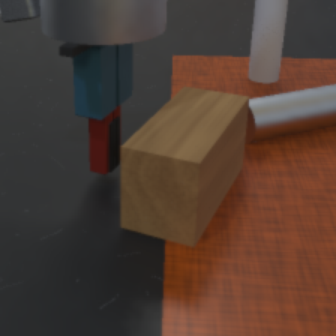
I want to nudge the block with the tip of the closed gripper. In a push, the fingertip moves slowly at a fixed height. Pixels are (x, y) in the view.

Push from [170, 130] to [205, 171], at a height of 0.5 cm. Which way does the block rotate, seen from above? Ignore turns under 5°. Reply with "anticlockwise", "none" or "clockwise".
clockwise
